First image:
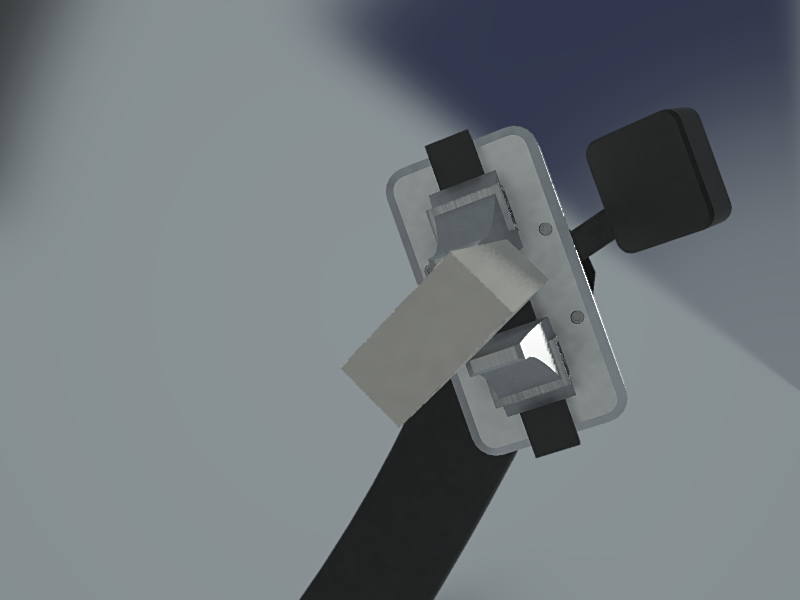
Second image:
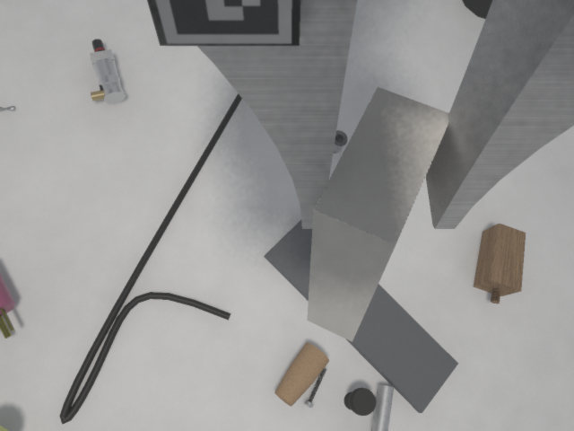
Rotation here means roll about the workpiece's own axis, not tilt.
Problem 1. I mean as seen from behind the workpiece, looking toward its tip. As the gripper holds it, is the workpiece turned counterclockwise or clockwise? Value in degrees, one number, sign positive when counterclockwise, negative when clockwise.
-26.2
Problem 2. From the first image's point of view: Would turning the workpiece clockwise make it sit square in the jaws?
Yes
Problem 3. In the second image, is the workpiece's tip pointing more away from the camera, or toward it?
Away
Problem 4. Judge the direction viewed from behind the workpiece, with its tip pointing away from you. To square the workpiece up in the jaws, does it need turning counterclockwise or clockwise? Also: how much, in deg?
Counterclockwise, 26.2°
